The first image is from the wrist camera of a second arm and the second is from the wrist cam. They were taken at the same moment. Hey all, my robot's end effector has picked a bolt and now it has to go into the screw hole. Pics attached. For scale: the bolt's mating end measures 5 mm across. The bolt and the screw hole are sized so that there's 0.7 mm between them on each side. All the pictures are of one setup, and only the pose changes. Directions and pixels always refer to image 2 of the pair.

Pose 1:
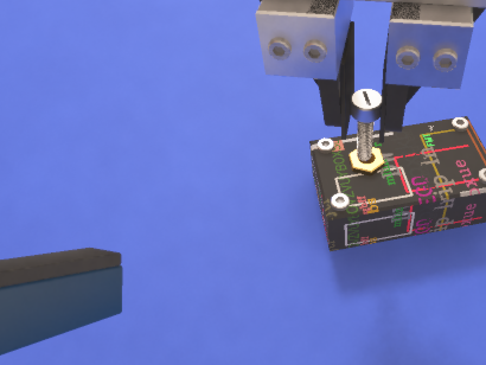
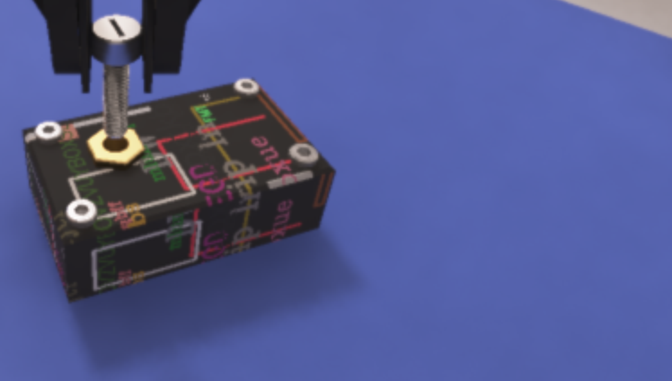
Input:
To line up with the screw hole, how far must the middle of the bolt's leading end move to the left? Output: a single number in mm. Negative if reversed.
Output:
0.0
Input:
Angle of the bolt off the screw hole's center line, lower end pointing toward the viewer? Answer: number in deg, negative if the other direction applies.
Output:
0.1
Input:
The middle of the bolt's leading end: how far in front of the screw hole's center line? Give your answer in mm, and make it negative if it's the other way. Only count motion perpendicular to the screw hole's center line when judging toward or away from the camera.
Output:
11.8
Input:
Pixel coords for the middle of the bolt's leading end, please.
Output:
(115, 131)
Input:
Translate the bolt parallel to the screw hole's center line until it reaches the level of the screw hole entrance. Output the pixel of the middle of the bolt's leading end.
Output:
(115, 179)
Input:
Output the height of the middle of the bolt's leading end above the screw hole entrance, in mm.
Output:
13.9 mm

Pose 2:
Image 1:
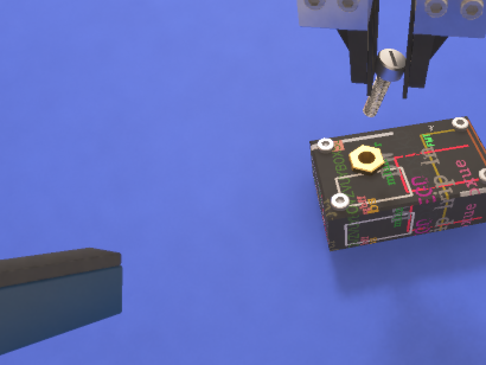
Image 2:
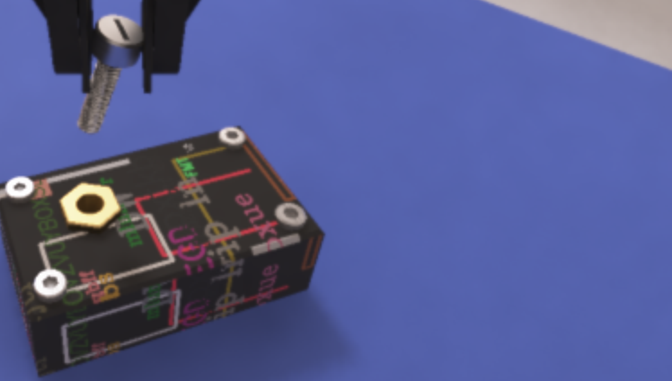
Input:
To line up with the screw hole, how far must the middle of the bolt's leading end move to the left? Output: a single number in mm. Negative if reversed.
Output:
0.4
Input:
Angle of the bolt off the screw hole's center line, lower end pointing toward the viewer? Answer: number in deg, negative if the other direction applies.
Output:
-3.9
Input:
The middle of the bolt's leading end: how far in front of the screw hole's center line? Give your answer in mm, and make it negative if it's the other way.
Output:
-3.8
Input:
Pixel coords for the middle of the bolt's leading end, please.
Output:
(88, 125)
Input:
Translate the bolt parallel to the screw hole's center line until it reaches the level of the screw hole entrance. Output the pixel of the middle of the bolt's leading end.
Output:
(91, 191)
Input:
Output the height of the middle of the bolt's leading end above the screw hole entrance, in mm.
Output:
18.8 mm

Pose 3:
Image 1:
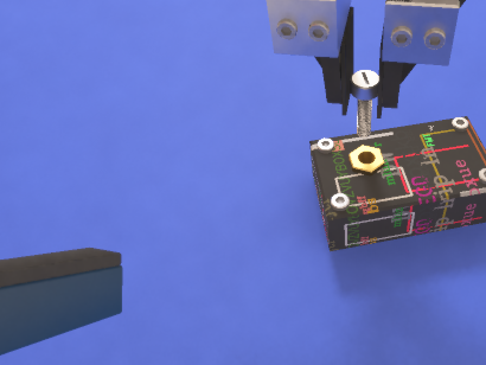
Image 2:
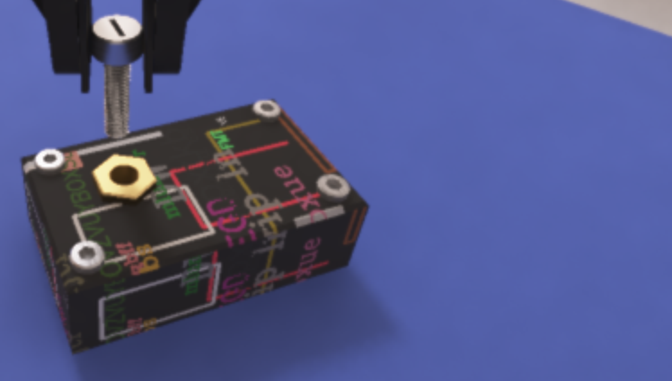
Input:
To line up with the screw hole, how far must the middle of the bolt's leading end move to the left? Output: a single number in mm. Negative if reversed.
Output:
-1.5
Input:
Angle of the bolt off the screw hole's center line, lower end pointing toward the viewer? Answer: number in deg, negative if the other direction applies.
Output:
0.1
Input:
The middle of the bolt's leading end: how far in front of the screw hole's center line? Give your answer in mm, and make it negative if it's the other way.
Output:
-2.9
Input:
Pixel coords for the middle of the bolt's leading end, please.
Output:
(116, 131)
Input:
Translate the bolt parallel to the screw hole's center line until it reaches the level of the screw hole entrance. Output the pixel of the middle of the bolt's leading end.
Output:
(116, 165)
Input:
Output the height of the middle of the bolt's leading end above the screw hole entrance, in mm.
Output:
9.4 mm

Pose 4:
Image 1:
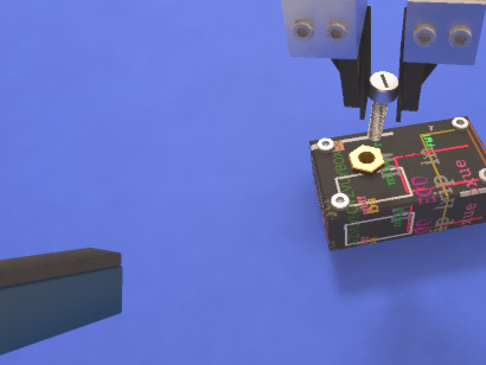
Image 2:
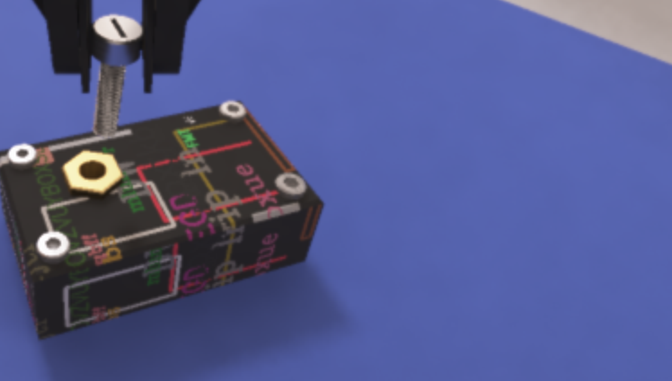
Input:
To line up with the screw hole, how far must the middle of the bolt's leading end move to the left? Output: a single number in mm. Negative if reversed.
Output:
2.5
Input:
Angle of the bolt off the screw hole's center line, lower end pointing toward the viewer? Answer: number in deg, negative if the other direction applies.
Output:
-0.5
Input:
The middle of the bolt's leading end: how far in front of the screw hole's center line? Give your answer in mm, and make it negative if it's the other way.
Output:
2.1
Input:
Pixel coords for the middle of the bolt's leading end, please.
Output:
(104, 130)
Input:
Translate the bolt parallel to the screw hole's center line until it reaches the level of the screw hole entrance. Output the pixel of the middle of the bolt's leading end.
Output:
(104, 176)
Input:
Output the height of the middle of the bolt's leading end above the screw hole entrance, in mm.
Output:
13.2 mm

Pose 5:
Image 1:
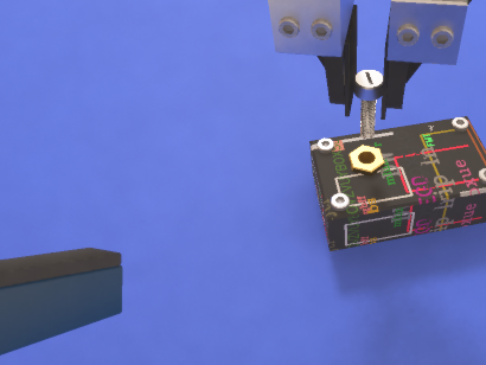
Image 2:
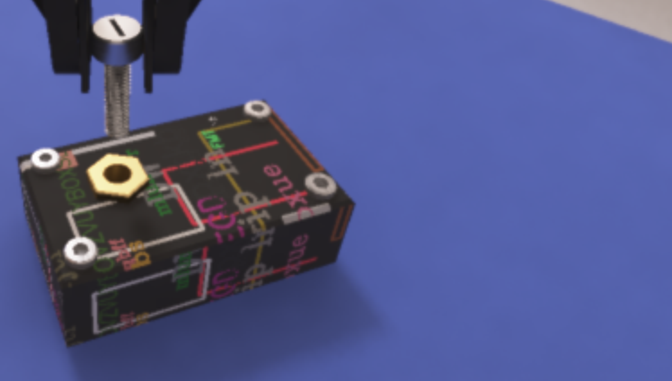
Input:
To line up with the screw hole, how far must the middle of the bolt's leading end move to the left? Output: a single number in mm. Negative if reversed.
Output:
0.0
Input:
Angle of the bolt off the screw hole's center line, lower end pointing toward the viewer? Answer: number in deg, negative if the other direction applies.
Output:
0.0
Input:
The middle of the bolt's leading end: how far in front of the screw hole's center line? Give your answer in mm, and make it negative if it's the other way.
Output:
0.0
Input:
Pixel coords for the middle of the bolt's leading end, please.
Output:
(117, 131)
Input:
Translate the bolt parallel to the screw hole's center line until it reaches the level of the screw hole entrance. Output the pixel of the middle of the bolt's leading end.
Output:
(117, 173)
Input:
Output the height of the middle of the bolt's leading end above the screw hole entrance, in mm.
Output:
11.9 mm

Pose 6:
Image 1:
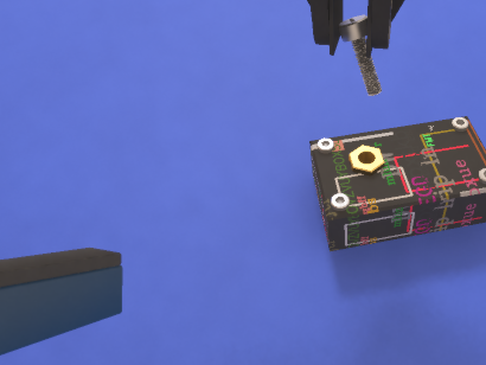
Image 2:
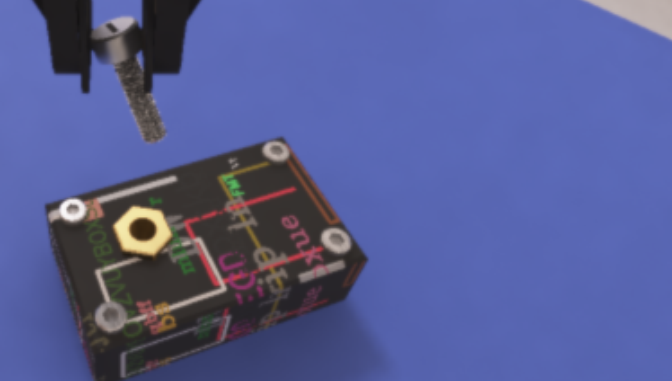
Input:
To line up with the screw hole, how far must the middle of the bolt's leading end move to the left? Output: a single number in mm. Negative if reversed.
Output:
1.4
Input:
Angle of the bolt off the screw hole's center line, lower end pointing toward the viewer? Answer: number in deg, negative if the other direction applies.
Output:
17.8
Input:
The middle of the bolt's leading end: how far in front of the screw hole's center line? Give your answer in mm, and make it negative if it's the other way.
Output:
-4.3
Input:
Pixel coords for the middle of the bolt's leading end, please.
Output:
(155, 136)
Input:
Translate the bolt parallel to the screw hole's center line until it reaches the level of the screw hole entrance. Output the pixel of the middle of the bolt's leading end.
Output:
(150, 213)
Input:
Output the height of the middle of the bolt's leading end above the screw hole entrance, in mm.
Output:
27.0 mm
